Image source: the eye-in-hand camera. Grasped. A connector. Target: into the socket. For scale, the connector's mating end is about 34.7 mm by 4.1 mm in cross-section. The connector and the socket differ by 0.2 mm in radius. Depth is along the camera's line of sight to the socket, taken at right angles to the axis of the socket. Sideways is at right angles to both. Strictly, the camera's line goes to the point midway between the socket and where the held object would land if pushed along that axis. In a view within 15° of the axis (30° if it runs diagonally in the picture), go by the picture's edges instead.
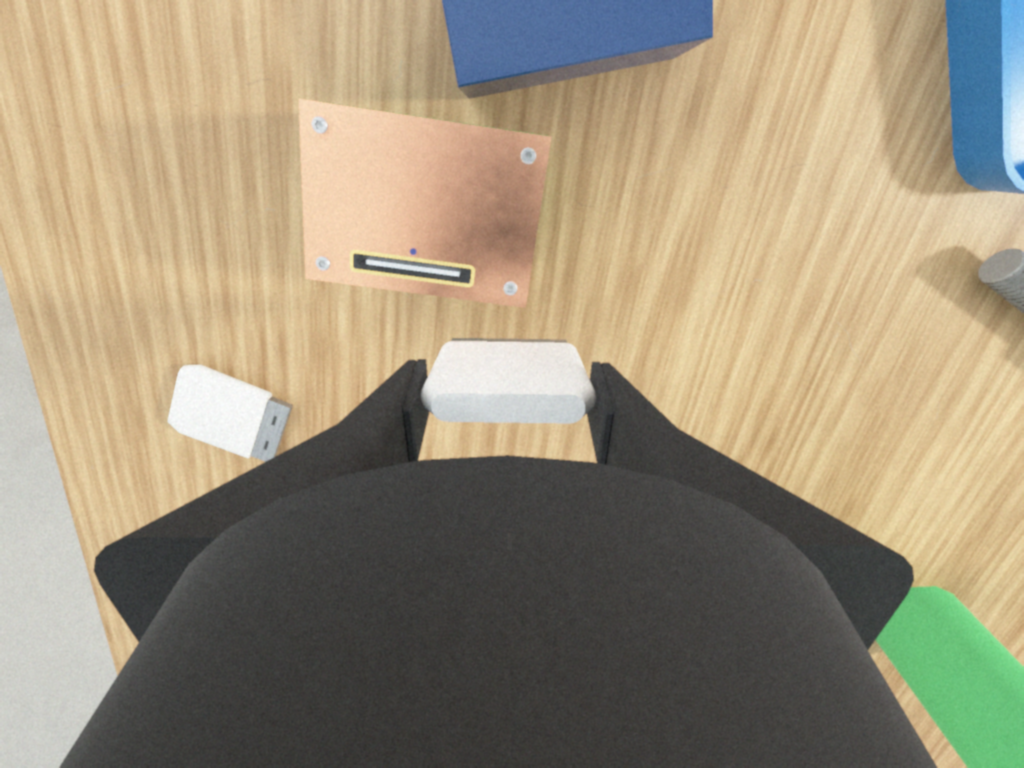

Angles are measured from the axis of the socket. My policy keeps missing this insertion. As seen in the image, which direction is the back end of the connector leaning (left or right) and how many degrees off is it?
Left, 2 degrees
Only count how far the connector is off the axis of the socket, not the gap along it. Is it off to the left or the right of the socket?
right
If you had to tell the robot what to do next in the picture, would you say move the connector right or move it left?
I'd say move it left.
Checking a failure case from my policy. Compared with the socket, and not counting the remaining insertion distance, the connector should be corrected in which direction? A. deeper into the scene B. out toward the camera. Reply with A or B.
B
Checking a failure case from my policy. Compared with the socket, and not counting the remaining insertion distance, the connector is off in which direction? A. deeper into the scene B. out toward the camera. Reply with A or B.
A
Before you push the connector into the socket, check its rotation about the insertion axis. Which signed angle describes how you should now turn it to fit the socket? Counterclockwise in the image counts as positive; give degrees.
-7°
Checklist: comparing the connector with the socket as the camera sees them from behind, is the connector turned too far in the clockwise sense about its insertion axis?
No
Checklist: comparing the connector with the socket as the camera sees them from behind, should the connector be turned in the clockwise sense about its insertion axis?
Yes
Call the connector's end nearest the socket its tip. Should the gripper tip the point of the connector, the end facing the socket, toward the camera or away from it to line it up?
Toward the camera
